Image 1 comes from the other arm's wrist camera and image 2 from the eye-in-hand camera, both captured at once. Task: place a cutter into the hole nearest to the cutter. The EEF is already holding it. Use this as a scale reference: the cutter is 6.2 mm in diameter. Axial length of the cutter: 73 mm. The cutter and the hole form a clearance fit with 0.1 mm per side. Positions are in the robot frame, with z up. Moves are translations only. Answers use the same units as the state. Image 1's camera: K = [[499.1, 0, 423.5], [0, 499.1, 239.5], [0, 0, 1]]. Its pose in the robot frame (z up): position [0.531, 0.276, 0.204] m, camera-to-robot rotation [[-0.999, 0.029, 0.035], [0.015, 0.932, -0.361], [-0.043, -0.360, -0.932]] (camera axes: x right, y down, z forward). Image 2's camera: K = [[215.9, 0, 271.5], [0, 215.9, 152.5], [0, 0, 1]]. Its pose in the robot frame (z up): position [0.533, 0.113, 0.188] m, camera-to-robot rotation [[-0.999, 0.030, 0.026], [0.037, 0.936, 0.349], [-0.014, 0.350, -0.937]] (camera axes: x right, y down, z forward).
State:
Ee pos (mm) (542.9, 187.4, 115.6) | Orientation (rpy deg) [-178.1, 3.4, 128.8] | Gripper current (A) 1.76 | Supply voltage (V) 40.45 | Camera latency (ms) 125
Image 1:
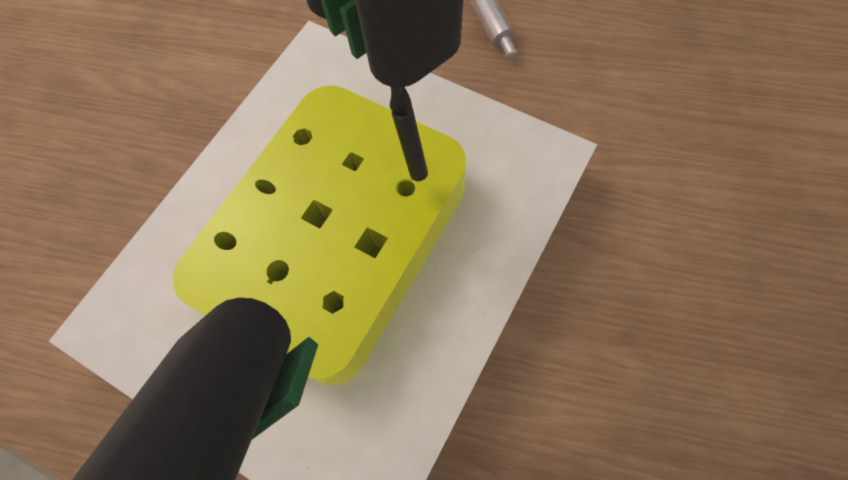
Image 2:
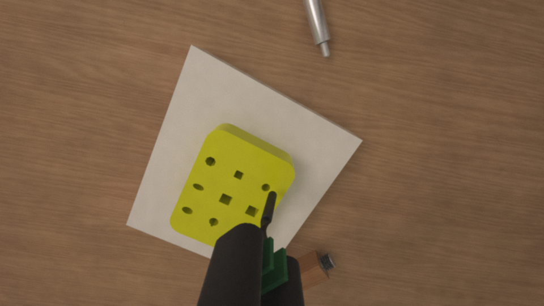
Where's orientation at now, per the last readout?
[-178.1, 3.4, 128.8]

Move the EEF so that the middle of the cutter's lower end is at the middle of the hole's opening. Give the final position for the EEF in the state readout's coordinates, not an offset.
(548.1, 187.3, 106.2)
